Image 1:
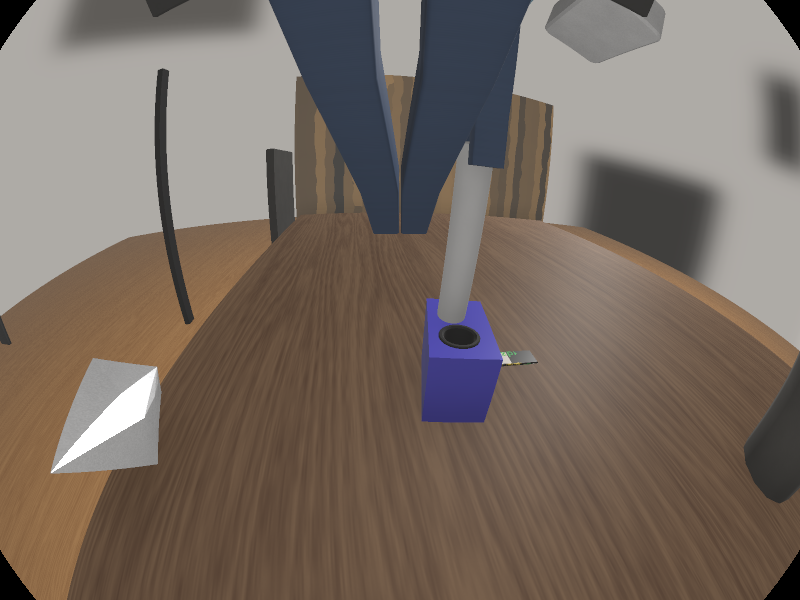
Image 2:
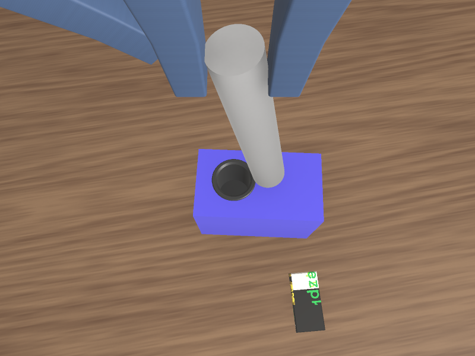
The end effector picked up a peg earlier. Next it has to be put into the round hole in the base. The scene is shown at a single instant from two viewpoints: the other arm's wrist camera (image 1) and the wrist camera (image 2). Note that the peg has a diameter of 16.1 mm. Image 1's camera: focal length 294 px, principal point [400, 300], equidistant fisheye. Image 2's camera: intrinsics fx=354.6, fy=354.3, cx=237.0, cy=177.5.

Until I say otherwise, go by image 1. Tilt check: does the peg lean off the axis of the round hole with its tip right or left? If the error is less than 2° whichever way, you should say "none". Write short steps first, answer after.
Tip at [451, 314]
50 mm back along its center line: [465, 232]
If it were straight, that would be at [460, 226]
The difference has a component of 5.0 px right
At about 2.03 px/mm, that's 5.0 / 2.03 = 2.5 mm
Its rear end leans asin(2.5 / 50) = 3° that way, so its tip points left
=> left
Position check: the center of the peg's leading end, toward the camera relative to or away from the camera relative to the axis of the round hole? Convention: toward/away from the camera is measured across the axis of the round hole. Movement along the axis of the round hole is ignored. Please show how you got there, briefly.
Image 1: tip at [451, 314], round hole at [459, 334]
Image 2: tip at [268, 172], round hole at [233, 179]
Let g be the gap along the axis, d the offset away from image 1's camera, and s the offset to the right in image 1
s ≈ -6.2 mm
In image 1 it looks 10.8 mm out along the axis: 0.85 g + 0.52 d + 0.01 s = 10.8
In image 2 it looks 17.3 mm across the axis (right is positive): 0.97 d - 0.25 s = 17.3
Solving: g = 2.8 mm, d = 16.2 mm
=> away
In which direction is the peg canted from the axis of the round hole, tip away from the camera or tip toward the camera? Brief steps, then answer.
If it were straight, the peg would be seen about 62° from end-on
It's seen about 52° from end-on
Its rear end leans 62 - 52 = 10° toward the camera, so its tip points away from the camera
=> away
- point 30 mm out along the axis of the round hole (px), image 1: [467, 281]
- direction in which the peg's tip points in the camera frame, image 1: [-0.04, 0.81, 0.59]
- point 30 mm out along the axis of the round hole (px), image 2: [233, 155]
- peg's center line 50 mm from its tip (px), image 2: [255, 125]
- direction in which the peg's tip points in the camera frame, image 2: [0.18, 0.33, 0.93]
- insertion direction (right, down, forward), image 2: [0.00, 0.34, 0.94]
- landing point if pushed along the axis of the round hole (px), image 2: [267, 174]
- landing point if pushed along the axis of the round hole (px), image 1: [450, 318]
